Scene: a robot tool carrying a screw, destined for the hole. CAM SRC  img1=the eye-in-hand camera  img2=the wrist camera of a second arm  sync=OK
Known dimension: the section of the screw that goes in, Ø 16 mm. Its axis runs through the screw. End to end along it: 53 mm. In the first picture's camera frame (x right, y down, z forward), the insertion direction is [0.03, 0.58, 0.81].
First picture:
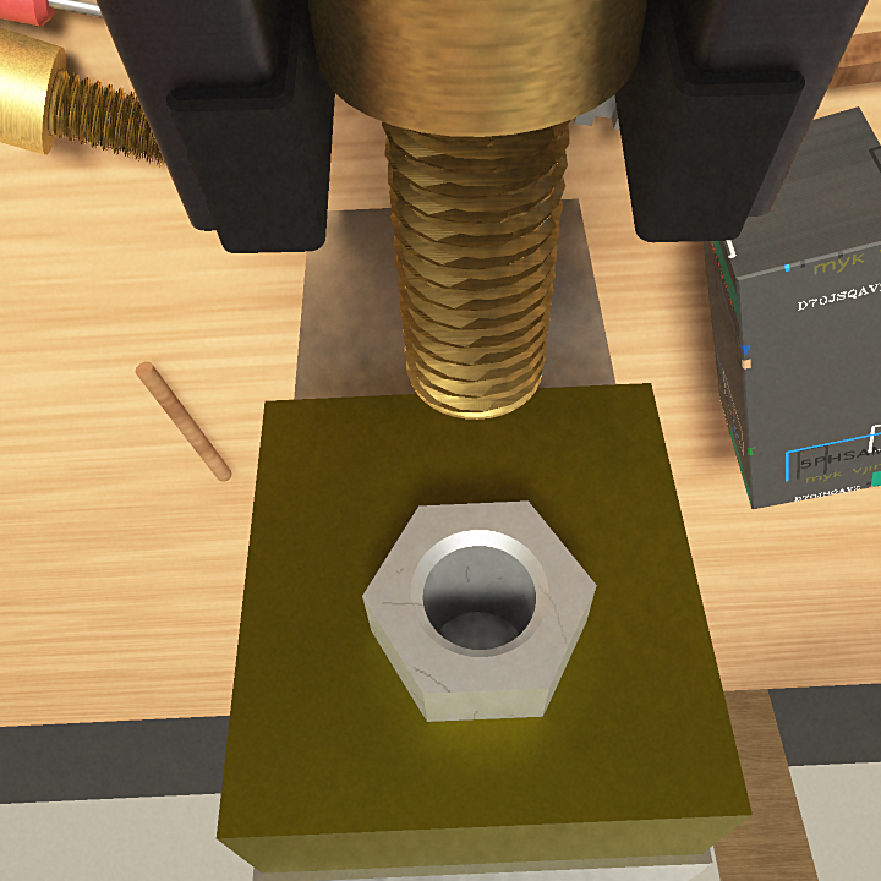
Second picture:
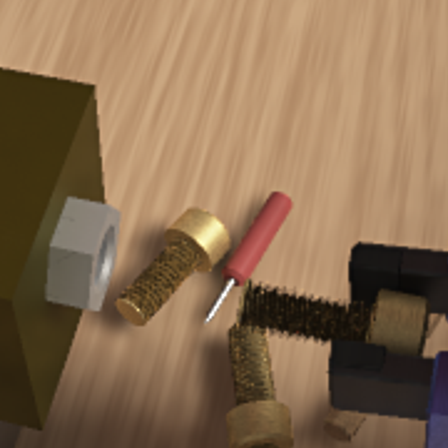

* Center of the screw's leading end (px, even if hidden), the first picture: (475, 368)
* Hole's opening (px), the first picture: (479, 590)
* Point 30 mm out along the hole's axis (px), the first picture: (481, 481)
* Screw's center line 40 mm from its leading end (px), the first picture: (476, 21)
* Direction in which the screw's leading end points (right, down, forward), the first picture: [0.03, 0.59, 0.81]
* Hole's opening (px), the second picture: (105, 259)
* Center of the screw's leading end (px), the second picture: (241, 303)
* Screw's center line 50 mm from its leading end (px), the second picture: (410, 338)
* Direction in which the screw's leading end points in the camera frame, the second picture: [-0.97, -0.20, 0.13]
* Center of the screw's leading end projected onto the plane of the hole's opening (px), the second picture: (106, 275)
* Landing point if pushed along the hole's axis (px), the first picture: (474, 538)
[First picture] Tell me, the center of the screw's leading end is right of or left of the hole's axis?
Left
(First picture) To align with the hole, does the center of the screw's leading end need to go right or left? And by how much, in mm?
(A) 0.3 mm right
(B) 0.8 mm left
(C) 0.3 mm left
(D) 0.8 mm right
D
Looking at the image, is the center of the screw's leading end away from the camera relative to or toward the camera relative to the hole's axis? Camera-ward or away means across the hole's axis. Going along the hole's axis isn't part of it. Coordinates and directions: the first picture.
Away
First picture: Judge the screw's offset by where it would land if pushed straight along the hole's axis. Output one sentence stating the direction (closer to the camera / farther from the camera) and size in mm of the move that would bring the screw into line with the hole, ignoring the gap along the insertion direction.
Move it 8.7 mm closer to the camera.
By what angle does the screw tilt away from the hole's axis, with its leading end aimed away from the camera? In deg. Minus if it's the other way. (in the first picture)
-1
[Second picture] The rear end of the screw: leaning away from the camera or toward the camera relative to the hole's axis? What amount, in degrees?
Away, 1°
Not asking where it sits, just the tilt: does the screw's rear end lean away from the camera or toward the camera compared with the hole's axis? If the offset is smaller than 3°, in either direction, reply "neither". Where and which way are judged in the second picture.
neither
